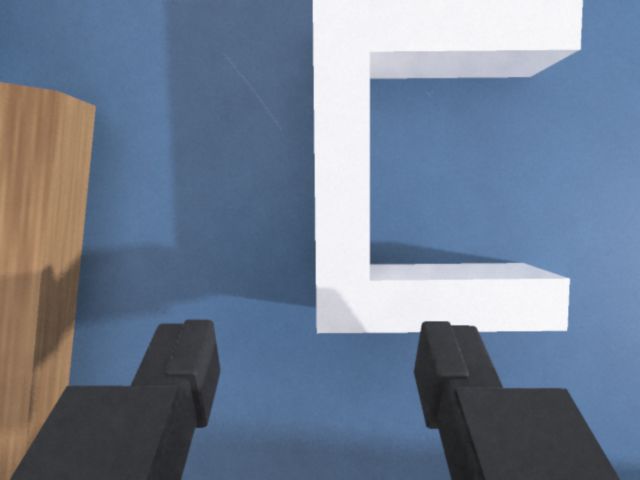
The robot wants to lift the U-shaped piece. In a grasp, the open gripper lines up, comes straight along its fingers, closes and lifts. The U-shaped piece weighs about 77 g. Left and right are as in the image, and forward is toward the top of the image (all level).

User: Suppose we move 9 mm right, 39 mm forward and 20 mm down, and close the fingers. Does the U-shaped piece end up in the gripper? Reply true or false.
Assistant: true

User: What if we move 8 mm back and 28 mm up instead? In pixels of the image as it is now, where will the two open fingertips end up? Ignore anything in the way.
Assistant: (185, 440) and (448, 442)

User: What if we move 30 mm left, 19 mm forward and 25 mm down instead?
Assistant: (135, 257) and (300, 258)
